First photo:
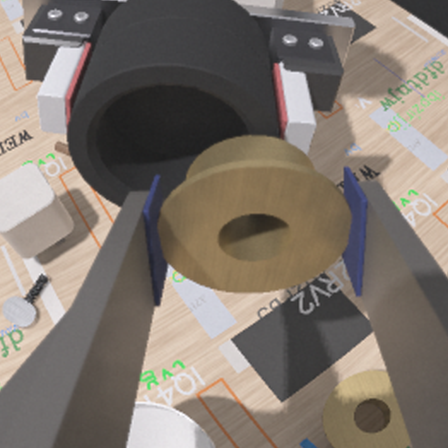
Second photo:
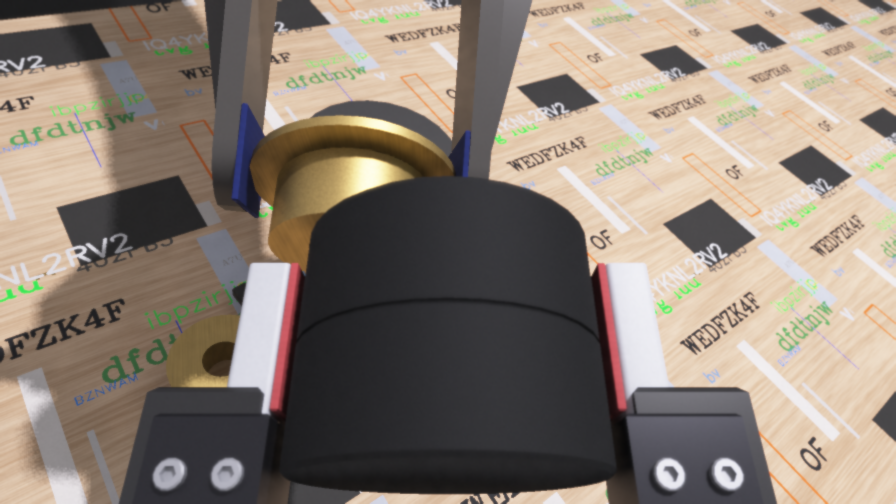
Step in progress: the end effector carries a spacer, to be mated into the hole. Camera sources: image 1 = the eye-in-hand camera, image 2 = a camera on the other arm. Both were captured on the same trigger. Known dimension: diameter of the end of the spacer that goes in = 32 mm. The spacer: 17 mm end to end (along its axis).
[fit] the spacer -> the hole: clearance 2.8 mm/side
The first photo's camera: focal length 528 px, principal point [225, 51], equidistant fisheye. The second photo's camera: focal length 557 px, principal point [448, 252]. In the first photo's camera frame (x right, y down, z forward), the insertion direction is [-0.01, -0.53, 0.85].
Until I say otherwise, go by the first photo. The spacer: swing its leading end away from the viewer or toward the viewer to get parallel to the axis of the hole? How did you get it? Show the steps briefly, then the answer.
If it were straight, the spacer would be seen about 47° from end-on
It's seen about 44° from end-on
Its rear end leans 47 - 44 = 3° toward the viewer, so its leading end points away from the viewer
Answer: Toward
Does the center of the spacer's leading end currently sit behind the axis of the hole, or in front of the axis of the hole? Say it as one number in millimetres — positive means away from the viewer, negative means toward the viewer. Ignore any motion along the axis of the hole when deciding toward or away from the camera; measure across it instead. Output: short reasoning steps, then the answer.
The first photo: leading end at [251, 186], hole at [172, 153]
The second photo: leading end at [350, 250], hole at [447, 254]
Let g be the gap along the axis, d the offset away from the first photo's camera, and s the offset to the right in the first photo
s ≈ 19.1 mm
In the first photo it looks 6.1 mm out along the axis: 0.69 g + 0.72 d - 0.08 s = 6.1
In the second photo it looks 0.8 mm out along the axis: 0.88 g - 0.47 d + 0.05 s = 0.8
Solving: g = 3.6 mm, d = 7.1 mm
Answer: +7.1
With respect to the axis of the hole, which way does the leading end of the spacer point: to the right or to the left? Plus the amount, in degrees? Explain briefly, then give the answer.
Leading end at [251, 186]
10 mm back along its center line: [253, 216]
If it were straight, that would be at [253, 218]
The difference has a component of 0.2 px to the right
At about 4.38 px/mm, that's 0.2 / 4.38 = 0.0 mm
Its rear end leans asin(0.0 / 10) = 0° that way
Answer: 0°
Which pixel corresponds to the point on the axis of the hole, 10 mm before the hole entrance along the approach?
[169, 184]
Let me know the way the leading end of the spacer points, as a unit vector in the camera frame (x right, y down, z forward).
[-0.01, -0.49, 0.87]
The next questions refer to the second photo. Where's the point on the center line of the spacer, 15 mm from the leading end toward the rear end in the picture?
[355, 187]
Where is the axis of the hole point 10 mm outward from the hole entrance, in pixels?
[447, 210]
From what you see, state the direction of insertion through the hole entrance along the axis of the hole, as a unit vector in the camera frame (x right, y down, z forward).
[0.00, 0.88, -0.47]
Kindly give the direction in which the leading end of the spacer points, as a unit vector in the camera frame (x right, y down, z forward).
[0.00, 0.91, -0.42]
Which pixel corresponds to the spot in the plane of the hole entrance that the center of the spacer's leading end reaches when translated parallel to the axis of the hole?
[348, 266]
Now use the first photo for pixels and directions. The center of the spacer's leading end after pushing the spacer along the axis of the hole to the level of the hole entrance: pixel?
[250, 176]
